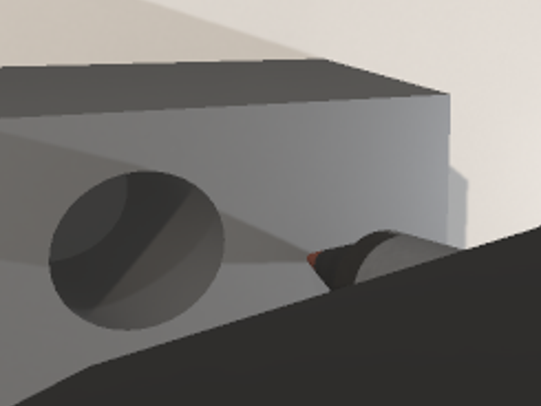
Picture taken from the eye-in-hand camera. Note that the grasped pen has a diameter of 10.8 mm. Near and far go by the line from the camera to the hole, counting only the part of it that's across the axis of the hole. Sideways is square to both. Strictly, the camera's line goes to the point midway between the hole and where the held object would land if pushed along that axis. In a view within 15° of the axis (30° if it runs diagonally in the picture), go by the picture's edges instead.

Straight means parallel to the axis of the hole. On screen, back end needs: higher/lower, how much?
Lower, 5°

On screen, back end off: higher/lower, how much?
Higher, 5°

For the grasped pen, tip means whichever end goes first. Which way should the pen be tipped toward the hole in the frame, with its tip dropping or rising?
rising

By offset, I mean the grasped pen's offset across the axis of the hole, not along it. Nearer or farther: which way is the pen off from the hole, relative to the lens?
Farther

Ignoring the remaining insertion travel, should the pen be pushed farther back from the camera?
No.

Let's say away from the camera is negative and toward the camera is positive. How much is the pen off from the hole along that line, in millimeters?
-15.9 mm
